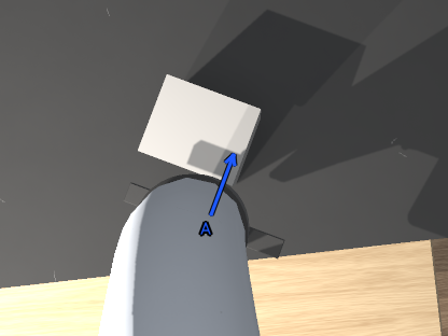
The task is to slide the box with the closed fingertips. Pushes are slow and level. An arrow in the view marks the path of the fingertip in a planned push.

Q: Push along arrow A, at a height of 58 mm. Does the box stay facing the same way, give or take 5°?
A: No
